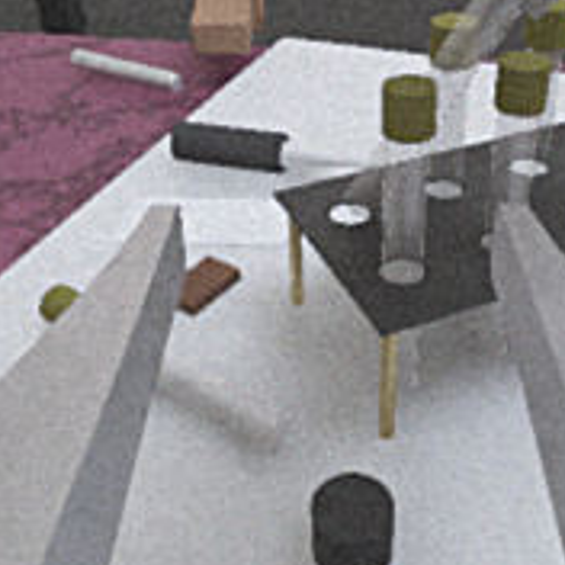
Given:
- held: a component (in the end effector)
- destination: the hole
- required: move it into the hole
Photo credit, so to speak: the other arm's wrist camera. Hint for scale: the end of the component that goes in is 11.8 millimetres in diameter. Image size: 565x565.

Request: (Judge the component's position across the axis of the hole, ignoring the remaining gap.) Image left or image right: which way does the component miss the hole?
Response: Image right

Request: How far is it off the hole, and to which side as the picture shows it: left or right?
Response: 3 mm to the right

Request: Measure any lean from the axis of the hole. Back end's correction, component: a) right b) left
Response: b

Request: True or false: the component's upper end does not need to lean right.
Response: true

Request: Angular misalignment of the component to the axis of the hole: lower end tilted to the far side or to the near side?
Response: far side

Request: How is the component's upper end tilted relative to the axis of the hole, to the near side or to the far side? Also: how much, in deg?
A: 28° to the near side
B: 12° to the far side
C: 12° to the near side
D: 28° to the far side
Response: C
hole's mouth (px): [350, 210]
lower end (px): [359, 206]
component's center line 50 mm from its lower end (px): [437, 91]
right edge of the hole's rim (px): [370, 210]
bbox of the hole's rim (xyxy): [329, 199, 370, 221]
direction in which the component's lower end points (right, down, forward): [-0.42, 0.63, 0.65]
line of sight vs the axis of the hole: 58°
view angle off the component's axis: 52°
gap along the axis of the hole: 4 mm
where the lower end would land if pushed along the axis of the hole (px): [359, 216]
